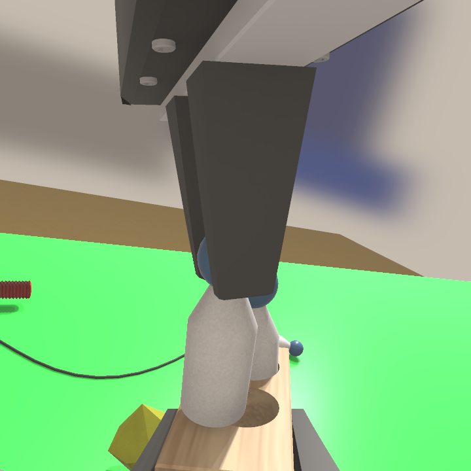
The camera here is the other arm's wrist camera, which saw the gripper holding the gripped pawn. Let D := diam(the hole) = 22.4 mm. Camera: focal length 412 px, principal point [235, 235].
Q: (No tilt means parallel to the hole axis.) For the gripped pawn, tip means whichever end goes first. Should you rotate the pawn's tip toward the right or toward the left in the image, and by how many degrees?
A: Toward the right, 5.6°

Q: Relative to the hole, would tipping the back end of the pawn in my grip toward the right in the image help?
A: No

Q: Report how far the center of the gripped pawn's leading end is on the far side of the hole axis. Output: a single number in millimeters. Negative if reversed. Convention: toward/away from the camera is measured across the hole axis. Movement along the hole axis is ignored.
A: -2.9

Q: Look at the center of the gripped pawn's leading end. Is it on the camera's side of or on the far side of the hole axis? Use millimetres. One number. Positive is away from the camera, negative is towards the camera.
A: -2.9

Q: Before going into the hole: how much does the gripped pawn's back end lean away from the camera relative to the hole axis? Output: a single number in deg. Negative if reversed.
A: -7.2

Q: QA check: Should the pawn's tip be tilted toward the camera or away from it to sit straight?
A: The tip should be tilted 7.2° toward the camera.
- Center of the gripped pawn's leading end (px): [213, 403]
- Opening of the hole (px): [245, 405]
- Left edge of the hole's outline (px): [211, 405]
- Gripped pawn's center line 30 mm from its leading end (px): [222, 322]
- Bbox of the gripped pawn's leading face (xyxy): [182, 383, 243, 427]
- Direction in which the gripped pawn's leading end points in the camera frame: [-0.12, 0.94, 0.32]
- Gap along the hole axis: 2.4 mm
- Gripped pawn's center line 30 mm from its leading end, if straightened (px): [213, 316]
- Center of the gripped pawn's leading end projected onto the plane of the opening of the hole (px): [213, 410]
